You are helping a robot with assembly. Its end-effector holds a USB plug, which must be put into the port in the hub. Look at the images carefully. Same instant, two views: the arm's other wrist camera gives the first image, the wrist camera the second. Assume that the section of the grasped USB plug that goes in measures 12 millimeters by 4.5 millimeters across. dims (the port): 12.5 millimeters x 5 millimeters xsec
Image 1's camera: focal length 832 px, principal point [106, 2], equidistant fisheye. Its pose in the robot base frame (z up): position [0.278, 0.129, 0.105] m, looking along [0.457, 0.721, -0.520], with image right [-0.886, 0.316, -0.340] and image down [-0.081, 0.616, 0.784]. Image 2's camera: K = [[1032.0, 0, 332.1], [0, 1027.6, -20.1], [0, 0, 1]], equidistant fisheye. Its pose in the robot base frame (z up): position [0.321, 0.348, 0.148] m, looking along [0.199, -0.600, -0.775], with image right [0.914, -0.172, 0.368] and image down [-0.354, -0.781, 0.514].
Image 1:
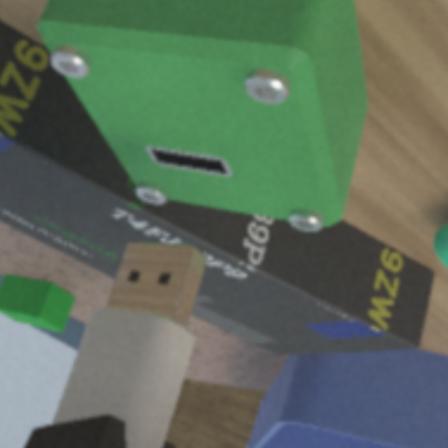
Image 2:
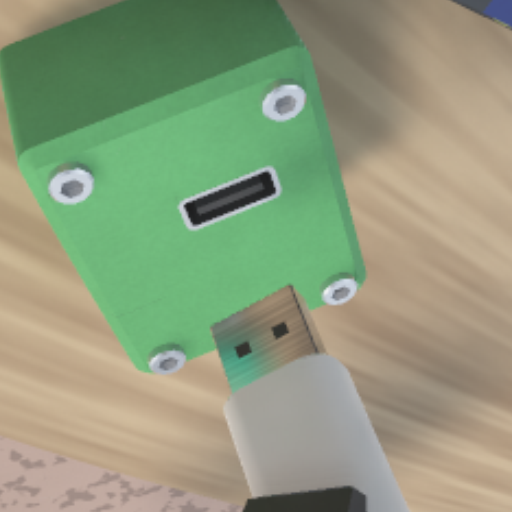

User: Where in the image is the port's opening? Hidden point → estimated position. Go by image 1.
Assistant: [188, 161]

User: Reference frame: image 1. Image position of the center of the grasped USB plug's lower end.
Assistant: [167, 249]

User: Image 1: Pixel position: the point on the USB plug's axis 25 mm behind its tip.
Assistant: [116, 406]

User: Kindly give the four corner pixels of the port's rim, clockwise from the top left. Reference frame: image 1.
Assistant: [149, 148], [221, 160], [228, 174], [158, 162]

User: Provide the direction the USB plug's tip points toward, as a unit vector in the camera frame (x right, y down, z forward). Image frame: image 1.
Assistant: [0.31, -0.75, 0.58]

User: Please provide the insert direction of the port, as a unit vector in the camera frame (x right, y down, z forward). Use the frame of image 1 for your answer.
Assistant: [0.34, -0.78, 0.52]

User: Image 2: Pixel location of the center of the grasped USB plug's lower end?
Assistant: [256, 311]

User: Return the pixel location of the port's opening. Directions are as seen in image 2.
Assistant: [230, 198]

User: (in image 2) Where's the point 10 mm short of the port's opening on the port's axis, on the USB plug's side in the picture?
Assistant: [253, 250]

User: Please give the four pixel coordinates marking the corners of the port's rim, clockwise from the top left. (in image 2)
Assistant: [182, 204], [269, 169], [276, 193], [192, 227]

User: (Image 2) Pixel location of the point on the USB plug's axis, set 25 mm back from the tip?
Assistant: [320, 479]

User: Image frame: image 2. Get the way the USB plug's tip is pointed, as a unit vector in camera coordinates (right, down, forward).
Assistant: [-0.33, -0.57, 0.75]

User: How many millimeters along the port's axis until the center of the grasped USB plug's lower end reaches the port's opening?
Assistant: 16.7 mm

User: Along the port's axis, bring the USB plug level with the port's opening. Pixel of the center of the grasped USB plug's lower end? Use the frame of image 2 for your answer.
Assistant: [217, 222]

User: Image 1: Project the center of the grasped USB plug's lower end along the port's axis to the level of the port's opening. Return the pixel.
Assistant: [200, 153]

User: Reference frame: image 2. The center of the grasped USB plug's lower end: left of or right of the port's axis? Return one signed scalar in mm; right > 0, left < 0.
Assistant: -2.9

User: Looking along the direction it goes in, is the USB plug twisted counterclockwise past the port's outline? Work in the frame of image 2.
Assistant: Yes.

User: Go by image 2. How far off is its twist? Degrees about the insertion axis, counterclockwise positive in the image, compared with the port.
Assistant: +15

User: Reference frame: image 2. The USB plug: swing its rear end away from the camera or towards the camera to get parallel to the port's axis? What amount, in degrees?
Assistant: towards, 3°

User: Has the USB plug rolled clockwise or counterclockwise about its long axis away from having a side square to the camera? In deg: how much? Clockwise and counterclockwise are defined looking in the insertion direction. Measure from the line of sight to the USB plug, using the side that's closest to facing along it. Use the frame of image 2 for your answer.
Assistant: counterclockwise, 16°

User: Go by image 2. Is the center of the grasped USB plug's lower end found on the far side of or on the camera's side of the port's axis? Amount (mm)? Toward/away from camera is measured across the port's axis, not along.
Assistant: far side, 3.5 mm

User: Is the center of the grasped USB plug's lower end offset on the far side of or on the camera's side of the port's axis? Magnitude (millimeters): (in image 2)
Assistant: far side, 3.5 mm

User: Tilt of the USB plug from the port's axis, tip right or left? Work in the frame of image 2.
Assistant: right

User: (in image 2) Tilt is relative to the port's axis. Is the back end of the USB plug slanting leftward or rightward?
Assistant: It slants leftward.
